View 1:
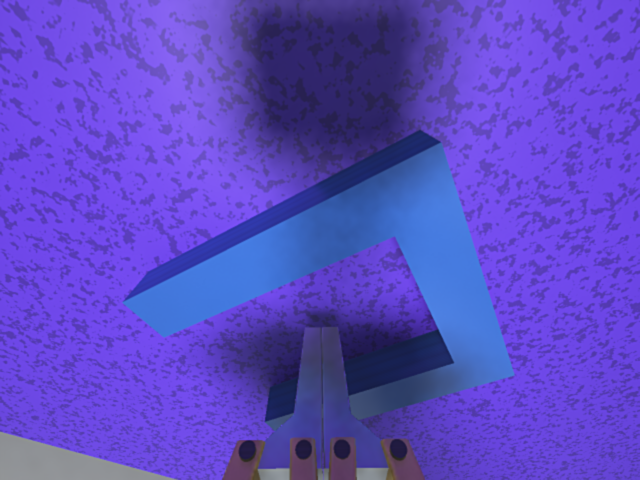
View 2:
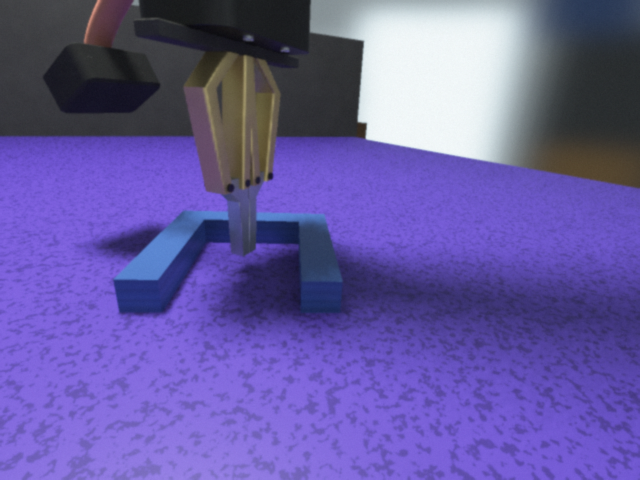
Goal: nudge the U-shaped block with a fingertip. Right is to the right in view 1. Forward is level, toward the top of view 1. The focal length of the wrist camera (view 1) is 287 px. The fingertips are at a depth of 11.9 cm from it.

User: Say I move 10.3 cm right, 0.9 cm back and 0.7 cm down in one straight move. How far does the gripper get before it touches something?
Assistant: About 4.1 cm

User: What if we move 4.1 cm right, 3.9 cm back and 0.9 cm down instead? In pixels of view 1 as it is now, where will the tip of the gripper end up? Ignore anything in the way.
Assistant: (400, 373)

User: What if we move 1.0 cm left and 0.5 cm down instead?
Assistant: (298, 325)

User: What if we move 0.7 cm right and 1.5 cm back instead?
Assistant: (338, 357)
